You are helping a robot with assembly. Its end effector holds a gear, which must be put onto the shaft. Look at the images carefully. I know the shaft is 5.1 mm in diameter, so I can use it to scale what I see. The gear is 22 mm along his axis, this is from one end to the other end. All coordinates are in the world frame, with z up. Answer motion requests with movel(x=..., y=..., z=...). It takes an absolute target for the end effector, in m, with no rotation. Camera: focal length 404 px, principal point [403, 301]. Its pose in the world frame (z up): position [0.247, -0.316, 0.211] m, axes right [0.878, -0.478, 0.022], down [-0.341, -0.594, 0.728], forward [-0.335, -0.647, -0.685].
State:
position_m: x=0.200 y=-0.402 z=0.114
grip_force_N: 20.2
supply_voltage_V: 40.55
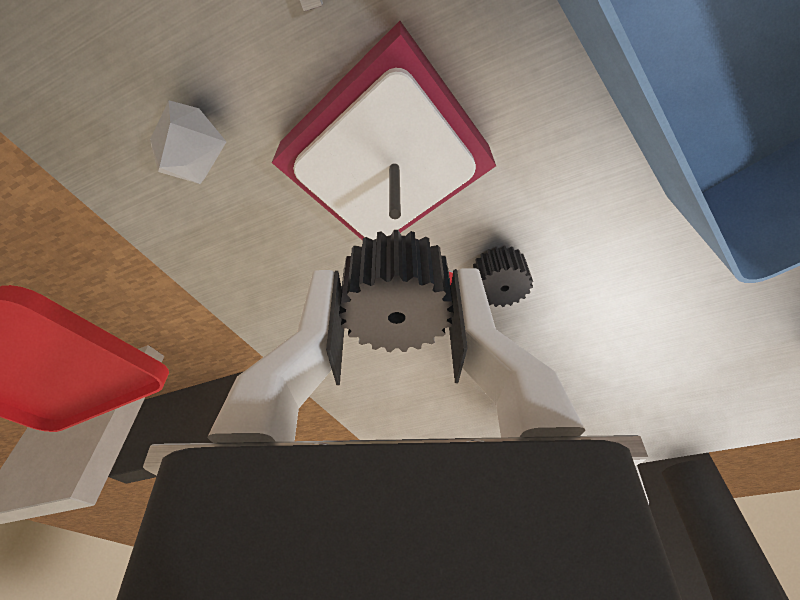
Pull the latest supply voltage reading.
40.55 V
